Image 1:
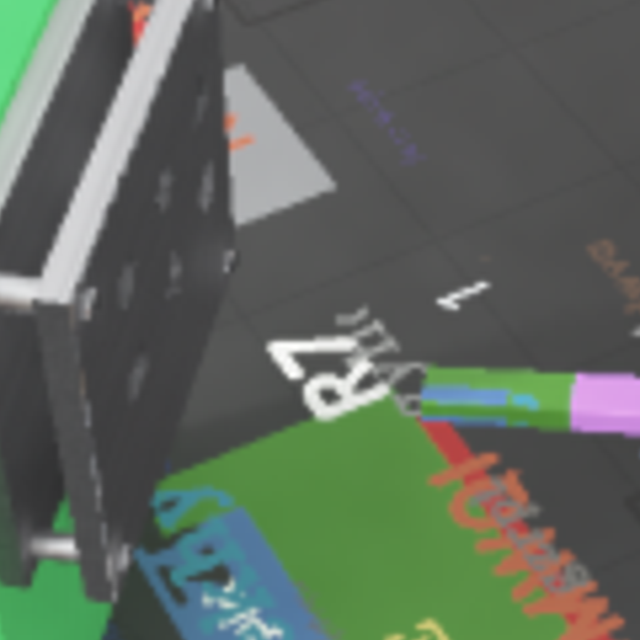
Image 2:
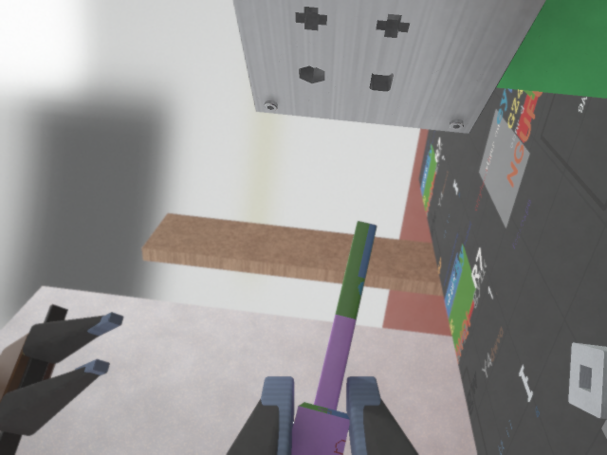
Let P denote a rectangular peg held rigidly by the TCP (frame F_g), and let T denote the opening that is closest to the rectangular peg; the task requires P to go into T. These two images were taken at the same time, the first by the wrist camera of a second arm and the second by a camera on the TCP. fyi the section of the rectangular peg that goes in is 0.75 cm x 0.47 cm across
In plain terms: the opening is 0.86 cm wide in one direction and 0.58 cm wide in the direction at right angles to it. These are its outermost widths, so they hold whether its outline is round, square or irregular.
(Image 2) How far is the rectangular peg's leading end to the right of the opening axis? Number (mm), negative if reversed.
-1

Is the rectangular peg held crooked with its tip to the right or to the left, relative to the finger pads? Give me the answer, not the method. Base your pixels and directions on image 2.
right

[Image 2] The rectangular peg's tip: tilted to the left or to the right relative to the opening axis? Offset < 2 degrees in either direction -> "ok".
right

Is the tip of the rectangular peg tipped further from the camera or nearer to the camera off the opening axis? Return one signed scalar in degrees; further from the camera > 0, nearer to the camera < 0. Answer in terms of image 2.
1

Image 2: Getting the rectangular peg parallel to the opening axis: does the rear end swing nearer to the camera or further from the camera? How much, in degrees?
1 degree further

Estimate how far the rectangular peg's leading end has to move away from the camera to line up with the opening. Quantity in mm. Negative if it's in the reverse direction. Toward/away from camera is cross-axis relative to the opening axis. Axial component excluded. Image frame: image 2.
4

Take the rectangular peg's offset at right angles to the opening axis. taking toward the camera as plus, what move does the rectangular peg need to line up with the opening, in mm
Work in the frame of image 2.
-4 mm
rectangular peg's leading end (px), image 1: [426, 393]
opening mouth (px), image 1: [138, 373]
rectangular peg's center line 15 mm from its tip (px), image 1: [526, 399]
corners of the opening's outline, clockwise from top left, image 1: [144, 340], [147, 366], [132, 407], [129, 381]
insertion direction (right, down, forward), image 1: [-0.96, -0.17, 0.20]
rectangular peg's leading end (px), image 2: [365, 228]
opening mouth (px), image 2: [381, 81]
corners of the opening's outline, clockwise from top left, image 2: [372, 70], [394, 72], [389, 91], [368, 89]
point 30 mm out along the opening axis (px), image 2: [372, 182]
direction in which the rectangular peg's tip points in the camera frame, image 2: [0.25, -0.91, 0.33]
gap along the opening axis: 44 mm
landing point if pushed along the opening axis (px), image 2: [380, 72]
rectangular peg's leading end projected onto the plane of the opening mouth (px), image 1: [144, 351]
